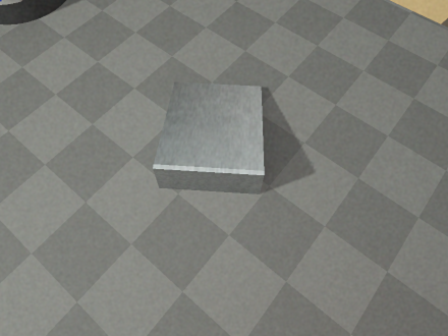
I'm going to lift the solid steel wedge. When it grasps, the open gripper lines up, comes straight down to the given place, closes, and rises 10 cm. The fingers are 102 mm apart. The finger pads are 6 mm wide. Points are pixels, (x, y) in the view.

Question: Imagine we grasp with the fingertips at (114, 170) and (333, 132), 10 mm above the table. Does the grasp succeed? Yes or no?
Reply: Yes
